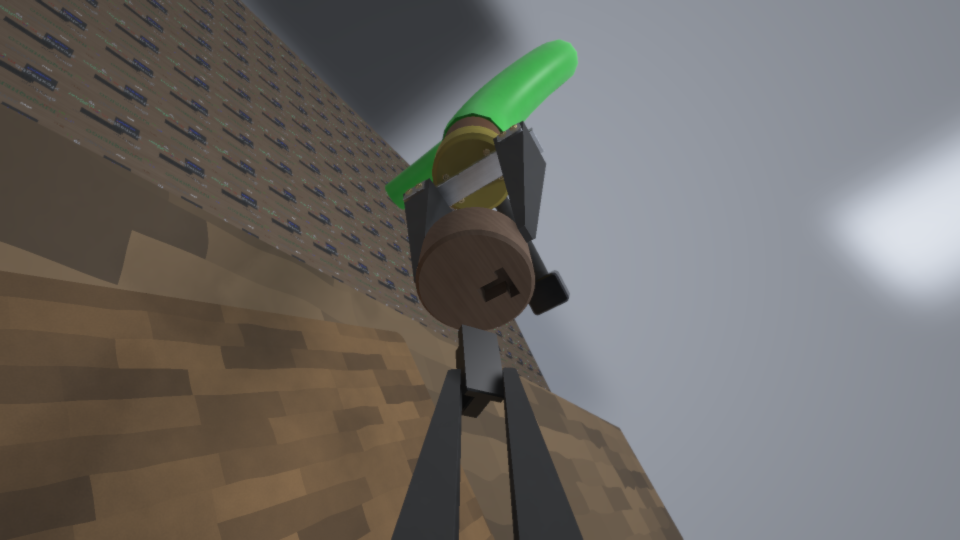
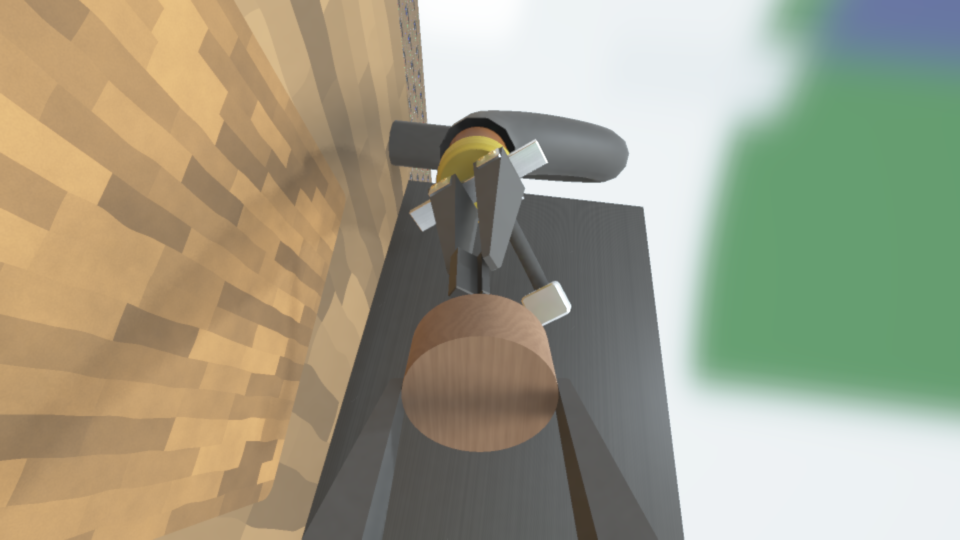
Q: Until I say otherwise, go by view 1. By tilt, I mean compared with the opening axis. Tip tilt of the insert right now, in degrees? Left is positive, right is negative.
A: +4°

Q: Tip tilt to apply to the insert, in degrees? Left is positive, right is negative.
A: -4°

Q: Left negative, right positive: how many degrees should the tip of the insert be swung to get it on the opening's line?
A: 4°

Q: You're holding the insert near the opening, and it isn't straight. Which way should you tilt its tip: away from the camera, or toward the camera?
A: away

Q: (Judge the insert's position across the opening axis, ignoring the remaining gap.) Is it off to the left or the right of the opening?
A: left

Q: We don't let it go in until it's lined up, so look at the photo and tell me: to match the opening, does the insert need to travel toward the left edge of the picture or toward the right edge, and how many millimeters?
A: Toward the right edge, 10.9 mm

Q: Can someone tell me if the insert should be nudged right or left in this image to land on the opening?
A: It should be nudged right.

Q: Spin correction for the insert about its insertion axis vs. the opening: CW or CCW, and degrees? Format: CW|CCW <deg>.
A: CW 33

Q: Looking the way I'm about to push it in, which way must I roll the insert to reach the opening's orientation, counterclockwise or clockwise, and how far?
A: Clockwise, 33°.

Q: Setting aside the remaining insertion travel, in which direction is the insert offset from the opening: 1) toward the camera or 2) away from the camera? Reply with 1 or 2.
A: 2
